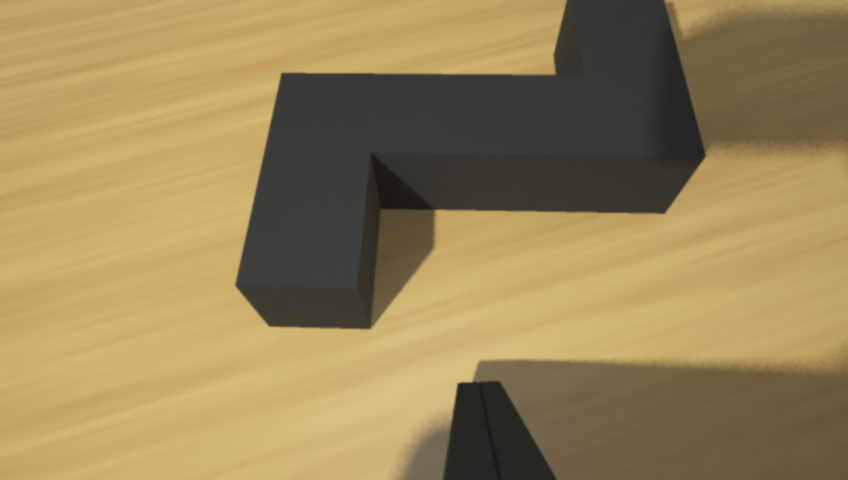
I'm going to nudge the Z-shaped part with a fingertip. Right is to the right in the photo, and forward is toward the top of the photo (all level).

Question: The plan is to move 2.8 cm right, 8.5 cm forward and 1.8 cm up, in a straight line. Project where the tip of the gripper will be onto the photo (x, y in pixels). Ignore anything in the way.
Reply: (574, 56)

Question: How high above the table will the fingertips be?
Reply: 2.2 cm

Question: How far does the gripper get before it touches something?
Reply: About 5.2 cm
